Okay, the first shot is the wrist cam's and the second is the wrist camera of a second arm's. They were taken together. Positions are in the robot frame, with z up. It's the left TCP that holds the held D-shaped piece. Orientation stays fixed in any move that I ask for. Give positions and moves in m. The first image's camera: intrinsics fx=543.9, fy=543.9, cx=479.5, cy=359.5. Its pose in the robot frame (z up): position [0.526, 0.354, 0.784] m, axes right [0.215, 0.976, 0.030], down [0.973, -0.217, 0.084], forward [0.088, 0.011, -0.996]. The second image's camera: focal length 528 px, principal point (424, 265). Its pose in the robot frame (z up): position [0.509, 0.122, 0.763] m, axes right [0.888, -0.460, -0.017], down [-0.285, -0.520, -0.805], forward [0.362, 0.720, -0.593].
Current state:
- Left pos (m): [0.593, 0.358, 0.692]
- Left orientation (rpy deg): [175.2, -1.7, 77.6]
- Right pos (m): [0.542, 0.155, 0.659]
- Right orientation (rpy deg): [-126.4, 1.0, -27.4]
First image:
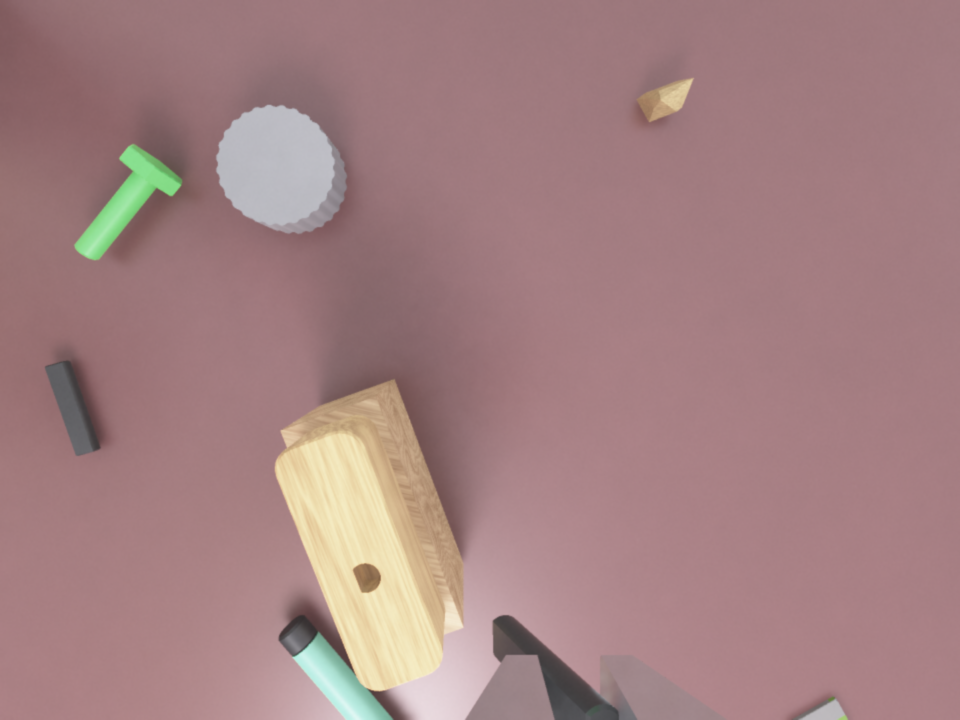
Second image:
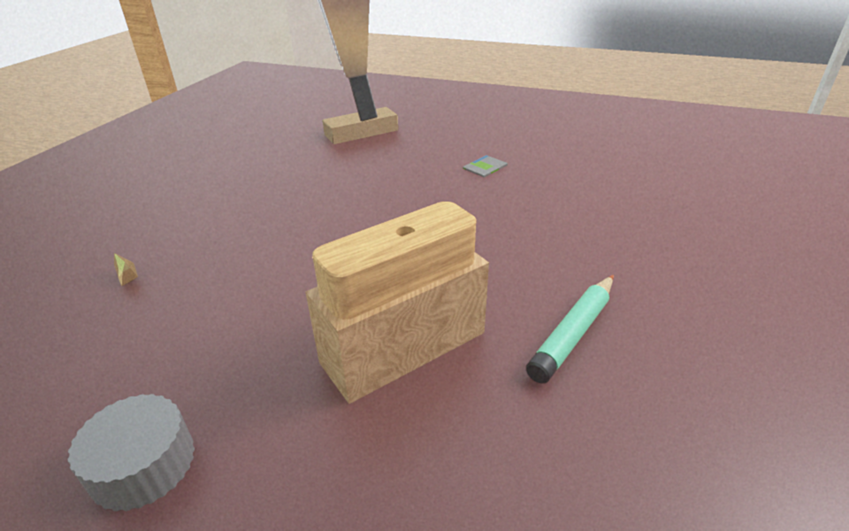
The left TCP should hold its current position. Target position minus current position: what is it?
[0.000, 0.000, 0.000]

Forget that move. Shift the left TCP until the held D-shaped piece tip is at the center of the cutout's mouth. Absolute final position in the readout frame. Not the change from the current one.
[0.592, 0.320, 0.651]
